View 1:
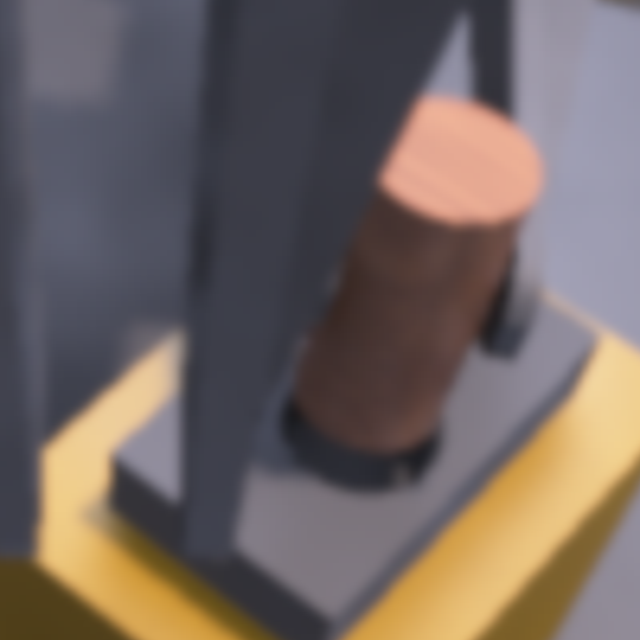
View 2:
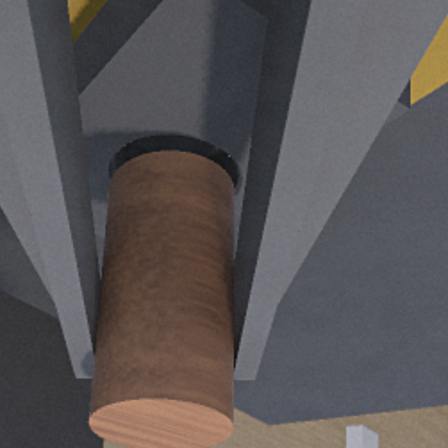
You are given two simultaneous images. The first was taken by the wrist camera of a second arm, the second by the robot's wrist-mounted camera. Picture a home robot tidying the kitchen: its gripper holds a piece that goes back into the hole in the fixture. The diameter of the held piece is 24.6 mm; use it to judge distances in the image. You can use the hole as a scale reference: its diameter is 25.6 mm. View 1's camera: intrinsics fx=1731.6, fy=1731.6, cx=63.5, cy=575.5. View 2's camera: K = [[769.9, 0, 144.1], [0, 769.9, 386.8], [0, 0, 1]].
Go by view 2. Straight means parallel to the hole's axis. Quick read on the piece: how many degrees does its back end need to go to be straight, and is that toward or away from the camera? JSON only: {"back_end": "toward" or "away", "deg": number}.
{"back_end": "away", "deg": 5}
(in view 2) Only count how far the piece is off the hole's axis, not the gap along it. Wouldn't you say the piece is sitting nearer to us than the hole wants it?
Yes
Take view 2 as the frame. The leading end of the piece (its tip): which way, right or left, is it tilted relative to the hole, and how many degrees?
Left, 3°
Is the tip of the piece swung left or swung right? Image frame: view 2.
It's swung left.
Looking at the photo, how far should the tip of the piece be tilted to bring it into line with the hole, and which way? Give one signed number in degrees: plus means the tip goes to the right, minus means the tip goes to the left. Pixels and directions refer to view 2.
3°
